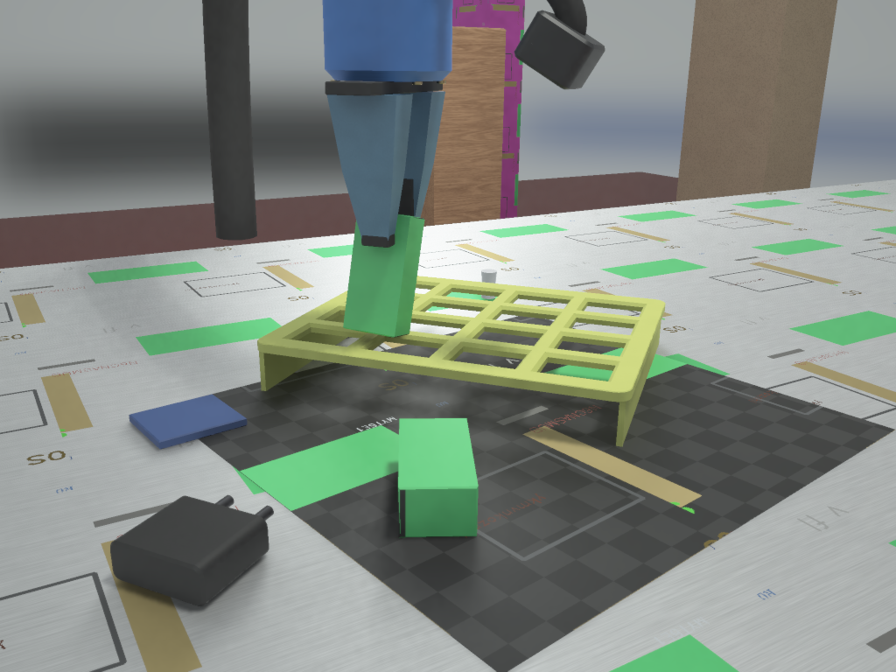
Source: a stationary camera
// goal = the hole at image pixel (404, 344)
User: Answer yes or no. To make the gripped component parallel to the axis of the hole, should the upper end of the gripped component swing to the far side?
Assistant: no
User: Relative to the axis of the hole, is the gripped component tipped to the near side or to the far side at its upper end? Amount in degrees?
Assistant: far side, 10 degrees
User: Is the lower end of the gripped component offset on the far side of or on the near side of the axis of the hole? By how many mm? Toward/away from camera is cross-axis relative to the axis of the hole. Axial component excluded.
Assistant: far side, 7 mm
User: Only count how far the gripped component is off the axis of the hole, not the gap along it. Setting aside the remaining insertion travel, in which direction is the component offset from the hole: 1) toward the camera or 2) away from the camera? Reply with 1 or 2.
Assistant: 2
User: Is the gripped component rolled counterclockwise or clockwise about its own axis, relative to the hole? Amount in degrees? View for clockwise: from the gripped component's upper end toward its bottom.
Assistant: 0 degrees
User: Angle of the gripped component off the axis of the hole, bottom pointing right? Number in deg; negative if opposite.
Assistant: -8
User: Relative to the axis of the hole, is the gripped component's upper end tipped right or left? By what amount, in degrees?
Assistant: right, 8 degrees
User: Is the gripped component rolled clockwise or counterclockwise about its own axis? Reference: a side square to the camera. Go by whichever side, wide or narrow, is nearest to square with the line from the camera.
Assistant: clockwise
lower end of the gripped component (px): (376, 331)
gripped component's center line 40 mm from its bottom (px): (385, 258)
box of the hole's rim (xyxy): [364, 333, 444, 356]
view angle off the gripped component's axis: 82 degrees
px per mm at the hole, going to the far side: 0.6
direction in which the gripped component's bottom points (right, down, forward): [-0.14, 0.98, 0.13]
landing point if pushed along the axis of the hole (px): (376, 340)
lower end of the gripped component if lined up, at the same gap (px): (404, 335)
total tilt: 13 degrees
